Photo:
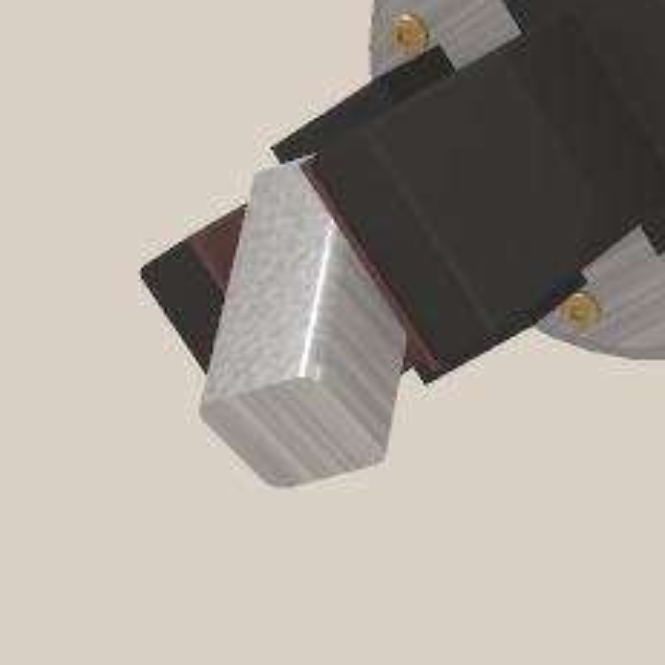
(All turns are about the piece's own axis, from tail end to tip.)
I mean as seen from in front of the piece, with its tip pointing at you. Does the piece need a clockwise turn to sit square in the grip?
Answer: No
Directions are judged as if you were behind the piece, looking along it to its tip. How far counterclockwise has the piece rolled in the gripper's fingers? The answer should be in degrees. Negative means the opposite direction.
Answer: 14.2
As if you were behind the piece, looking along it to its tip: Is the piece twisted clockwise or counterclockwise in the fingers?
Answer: Counterclockwise
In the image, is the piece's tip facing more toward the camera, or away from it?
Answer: Toward
